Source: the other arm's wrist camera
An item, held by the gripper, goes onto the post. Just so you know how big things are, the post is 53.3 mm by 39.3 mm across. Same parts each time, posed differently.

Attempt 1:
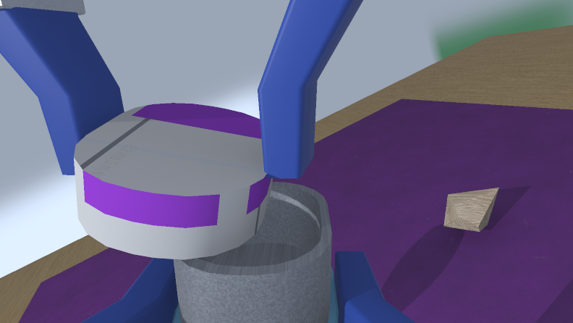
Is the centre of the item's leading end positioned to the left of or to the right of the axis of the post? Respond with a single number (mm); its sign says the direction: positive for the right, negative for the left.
-18

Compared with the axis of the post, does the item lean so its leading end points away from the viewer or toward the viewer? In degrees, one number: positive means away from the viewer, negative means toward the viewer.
7.9

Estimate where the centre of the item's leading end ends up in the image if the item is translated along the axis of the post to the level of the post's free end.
(189,208)

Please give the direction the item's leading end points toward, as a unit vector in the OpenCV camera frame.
[-0.17, 0.90, 0.40]

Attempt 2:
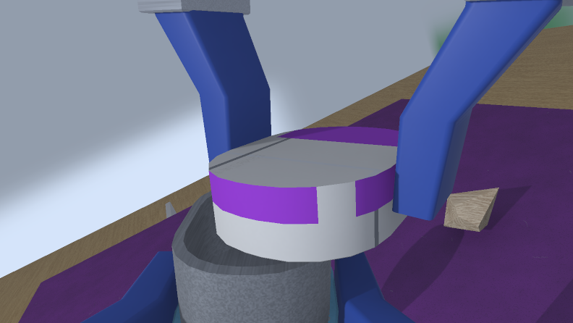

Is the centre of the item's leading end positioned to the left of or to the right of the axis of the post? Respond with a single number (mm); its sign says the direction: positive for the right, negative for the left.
18

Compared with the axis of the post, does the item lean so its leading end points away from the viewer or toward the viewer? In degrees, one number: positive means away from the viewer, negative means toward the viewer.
-2.7

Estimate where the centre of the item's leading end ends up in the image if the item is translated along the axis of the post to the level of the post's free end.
(321,215)

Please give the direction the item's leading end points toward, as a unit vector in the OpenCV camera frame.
[0.06, 0.96, 0.27]

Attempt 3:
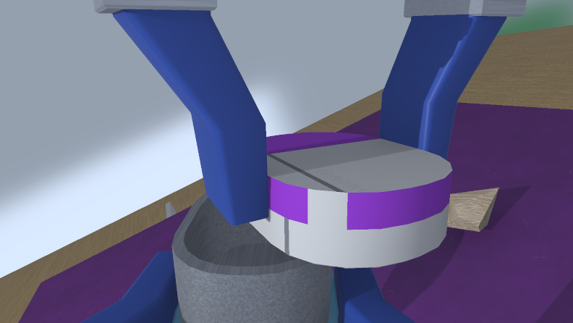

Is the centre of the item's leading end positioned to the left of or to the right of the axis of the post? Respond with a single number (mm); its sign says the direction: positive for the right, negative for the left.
21

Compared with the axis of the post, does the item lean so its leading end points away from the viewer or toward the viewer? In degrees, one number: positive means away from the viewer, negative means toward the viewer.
-3.0

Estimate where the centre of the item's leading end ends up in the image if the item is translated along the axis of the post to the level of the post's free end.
(333,217)

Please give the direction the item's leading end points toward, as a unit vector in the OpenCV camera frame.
[0.01, 0.97, 0.26]
